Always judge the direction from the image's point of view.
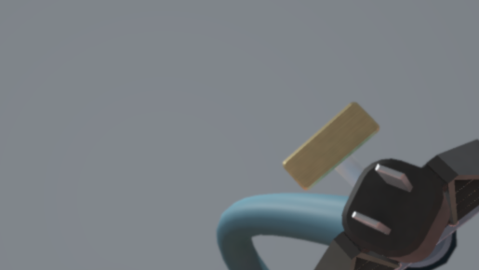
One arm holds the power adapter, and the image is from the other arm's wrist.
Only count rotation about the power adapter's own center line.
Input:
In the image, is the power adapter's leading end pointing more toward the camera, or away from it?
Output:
toward
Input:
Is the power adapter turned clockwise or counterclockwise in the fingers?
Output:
counterclockwise
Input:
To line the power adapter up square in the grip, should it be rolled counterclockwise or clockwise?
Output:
clockwise
